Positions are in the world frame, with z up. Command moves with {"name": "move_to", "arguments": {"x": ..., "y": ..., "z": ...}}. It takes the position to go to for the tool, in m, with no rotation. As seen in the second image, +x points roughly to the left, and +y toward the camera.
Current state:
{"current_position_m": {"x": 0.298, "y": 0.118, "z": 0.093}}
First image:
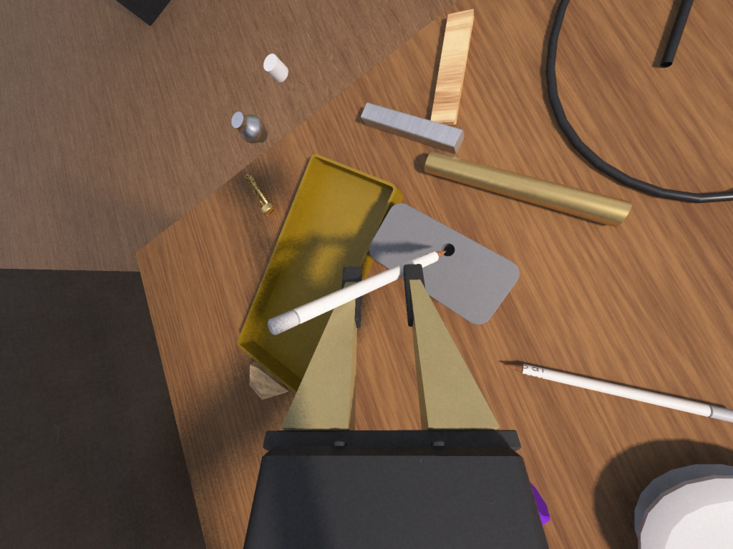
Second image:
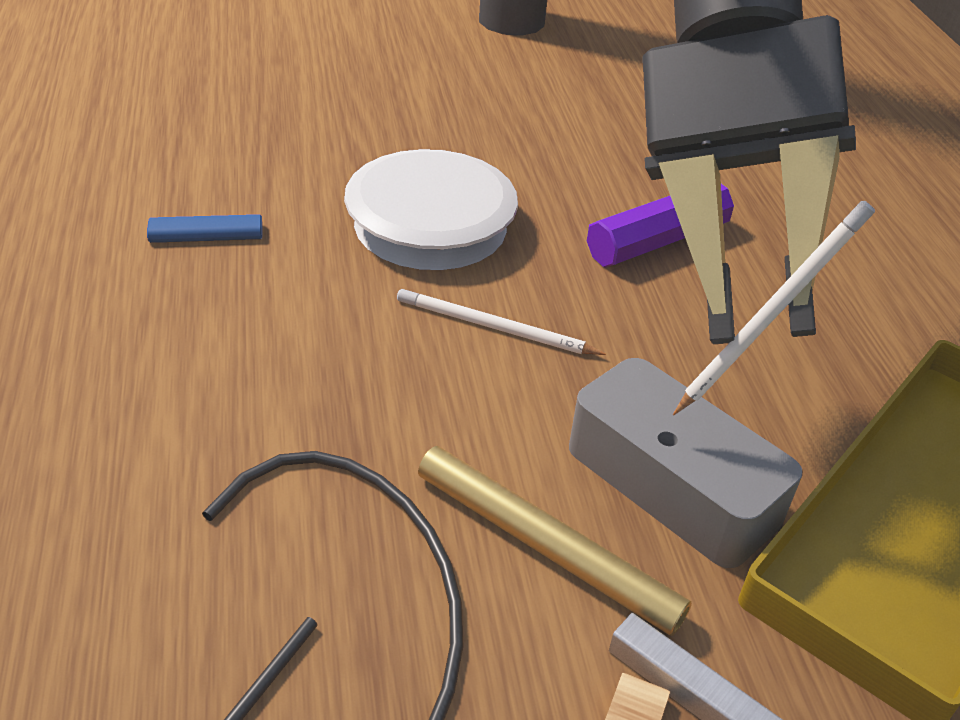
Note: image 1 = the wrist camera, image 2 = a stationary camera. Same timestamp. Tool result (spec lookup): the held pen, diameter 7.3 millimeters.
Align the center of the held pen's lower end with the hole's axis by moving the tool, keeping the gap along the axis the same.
{"name": "move_to", "arguments": {"x": 0.298, "y": 0.120, "z": 0.093}}
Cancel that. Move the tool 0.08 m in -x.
{"name": "move_to", "arguments": {"x": 0.218, "y": 0.118, "z": 0.093}}
